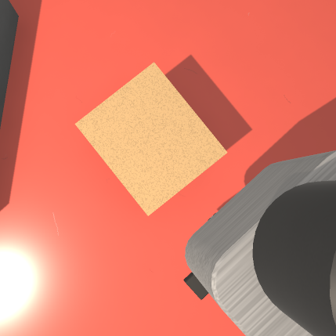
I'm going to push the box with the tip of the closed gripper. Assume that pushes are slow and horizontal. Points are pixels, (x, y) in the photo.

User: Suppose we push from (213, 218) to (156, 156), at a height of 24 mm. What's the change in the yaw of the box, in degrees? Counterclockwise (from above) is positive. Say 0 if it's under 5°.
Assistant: 0
